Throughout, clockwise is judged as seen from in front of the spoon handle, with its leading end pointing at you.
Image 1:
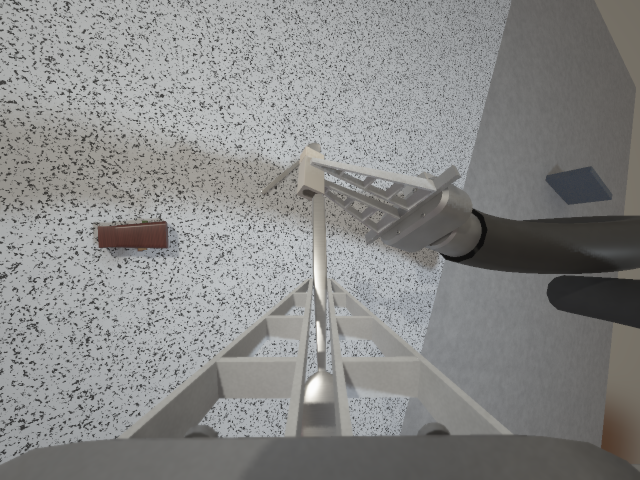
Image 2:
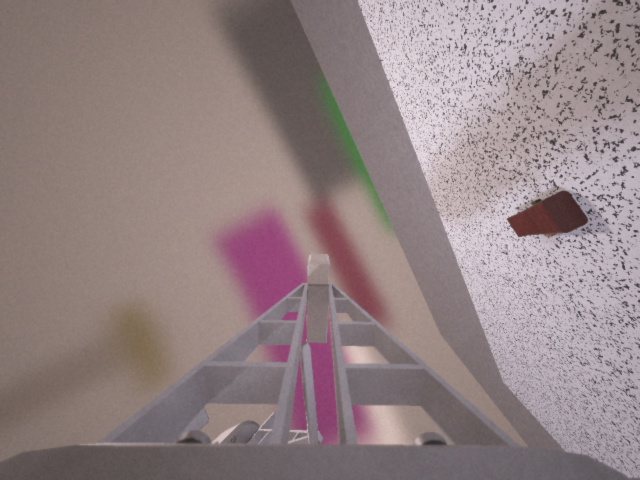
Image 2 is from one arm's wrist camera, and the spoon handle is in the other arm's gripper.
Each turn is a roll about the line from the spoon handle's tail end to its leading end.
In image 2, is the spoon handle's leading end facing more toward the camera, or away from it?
toward
